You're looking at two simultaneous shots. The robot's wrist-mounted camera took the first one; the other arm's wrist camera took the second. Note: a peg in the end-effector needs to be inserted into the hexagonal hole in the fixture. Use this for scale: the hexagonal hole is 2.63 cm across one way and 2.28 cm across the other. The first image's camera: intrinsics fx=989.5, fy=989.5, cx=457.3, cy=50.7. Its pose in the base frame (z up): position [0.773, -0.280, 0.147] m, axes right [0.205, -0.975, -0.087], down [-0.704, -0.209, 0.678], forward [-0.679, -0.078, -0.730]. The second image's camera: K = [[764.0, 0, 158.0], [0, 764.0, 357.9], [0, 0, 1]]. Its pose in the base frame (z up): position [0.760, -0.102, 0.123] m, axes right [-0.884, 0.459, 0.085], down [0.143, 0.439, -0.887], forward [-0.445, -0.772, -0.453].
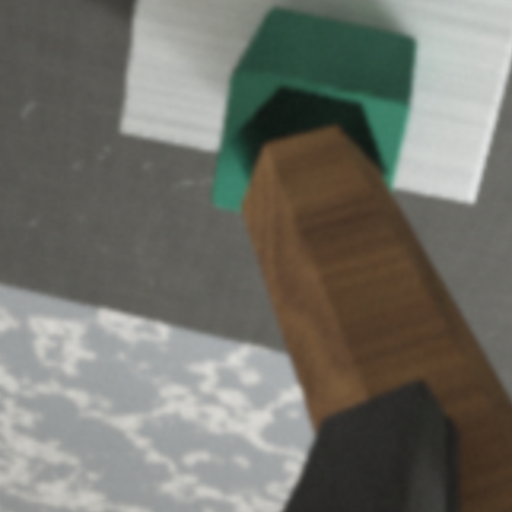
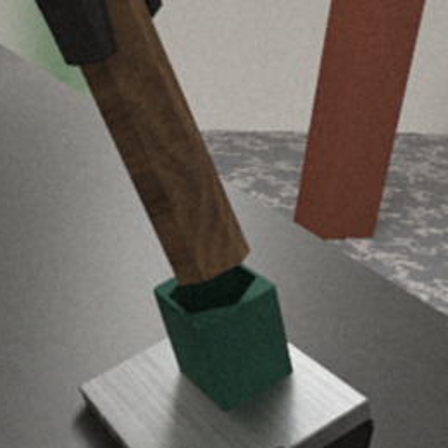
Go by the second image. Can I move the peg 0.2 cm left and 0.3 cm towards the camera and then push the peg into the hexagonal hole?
No. Tilt the peg's back end 9° right and 20° towards the camera, pivoting on its tip. Turn it 19° clockwise, as seen from its back end. Then make that move, and guide it straight in.
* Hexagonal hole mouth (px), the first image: (308, 156)
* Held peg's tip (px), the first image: (310, 186)
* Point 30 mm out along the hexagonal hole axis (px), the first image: (277, 256)
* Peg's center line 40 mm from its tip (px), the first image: (384, 350)
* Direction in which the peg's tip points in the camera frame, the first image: [-0.36, -0.40, 0.84]
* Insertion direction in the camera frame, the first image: [0.00, -0.35, 0.94]
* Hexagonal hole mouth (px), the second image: (211, 286)
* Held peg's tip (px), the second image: (215, 268)
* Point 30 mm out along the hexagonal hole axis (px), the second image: (185, 193)
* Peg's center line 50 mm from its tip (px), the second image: (140, 99)
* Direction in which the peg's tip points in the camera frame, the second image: [0.42, 0.87, 0.27]
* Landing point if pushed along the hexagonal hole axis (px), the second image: (218, 280)
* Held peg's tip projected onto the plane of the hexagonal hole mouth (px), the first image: (313, 174)
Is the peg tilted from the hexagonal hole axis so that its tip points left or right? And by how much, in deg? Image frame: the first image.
Left, 21°
